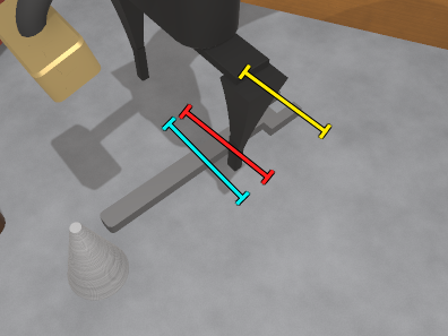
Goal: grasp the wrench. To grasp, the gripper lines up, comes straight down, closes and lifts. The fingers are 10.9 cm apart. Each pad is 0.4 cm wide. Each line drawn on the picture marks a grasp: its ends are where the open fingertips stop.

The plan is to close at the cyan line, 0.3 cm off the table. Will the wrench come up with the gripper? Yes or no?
Yes
